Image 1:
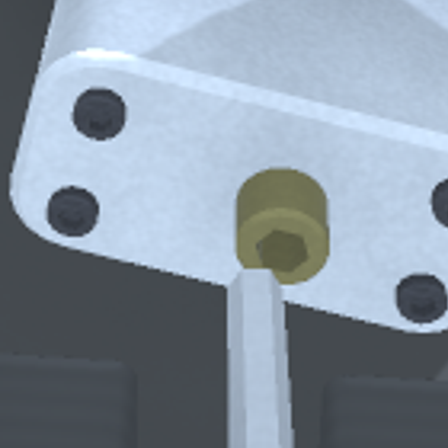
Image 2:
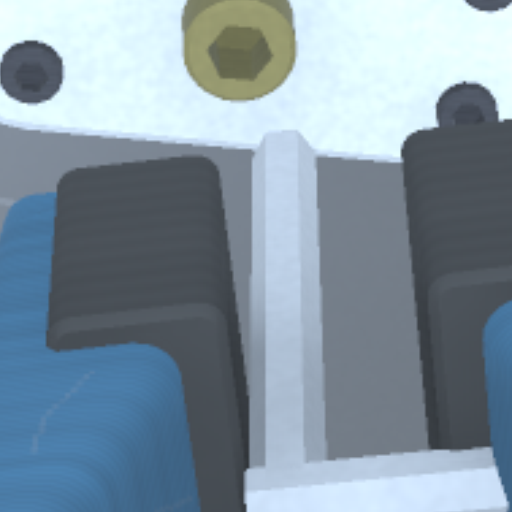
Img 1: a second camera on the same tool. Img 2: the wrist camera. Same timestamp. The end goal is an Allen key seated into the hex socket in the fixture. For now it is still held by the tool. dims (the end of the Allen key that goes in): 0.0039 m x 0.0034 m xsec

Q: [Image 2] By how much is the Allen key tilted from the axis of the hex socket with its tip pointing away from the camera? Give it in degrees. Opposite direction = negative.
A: -1
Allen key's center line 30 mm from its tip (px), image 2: (287, 426)
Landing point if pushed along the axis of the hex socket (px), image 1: (256, 209)
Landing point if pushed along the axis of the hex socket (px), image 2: (278, 101)
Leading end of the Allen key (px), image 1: (254, 286)
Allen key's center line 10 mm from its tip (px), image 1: (259, 409)

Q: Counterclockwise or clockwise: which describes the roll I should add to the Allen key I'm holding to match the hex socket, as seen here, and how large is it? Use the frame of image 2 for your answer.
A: Clockwise, 13°.
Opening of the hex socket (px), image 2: (240, 53)
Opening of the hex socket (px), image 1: (282, 251)
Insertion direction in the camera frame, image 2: [-0.11, -0.43, 0.90]

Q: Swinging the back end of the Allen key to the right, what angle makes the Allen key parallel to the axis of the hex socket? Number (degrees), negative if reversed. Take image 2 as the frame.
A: 2

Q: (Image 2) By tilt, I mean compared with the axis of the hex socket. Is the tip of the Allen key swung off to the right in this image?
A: Yes.
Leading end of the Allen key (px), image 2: (284, 153)

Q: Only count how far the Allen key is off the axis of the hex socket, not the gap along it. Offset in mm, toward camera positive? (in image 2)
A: -3.7 mm
